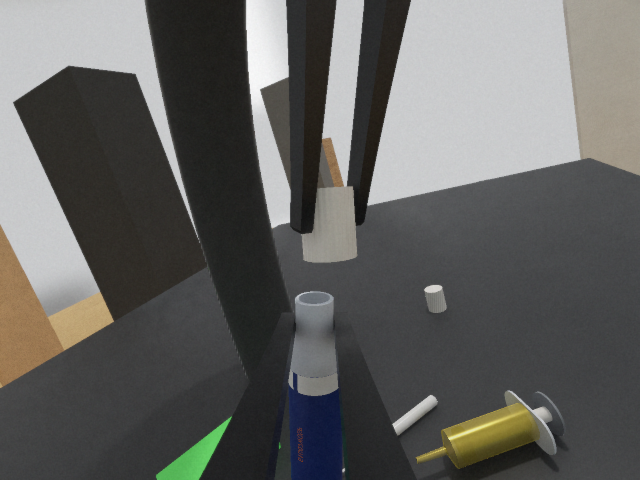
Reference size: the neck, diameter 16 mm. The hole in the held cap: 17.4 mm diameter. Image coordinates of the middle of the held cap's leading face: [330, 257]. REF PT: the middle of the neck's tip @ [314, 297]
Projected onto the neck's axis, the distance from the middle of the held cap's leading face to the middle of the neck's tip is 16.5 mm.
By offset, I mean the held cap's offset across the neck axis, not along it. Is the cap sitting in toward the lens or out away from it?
out
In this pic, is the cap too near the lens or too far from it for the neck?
Too far
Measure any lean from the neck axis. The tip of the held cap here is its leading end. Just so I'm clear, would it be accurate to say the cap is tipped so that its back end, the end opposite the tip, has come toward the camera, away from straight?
No
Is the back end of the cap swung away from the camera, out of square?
Yes
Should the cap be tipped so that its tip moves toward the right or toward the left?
Its tip should move toward the left.
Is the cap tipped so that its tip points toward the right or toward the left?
Its tip points toward the right.
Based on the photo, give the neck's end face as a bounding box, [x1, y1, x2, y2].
[295, 291, 333, 305]
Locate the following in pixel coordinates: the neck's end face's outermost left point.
[295, 297]
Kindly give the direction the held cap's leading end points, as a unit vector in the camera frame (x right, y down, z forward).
[0.07, 0.99, 0.12]
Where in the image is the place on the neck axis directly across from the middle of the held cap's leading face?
[313, 259]
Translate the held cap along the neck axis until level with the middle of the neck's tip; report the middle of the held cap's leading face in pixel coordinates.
[330, 295]
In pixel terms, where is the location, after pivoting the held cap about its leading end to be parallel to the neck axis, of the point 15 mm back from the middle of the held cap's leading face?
[330, 221]
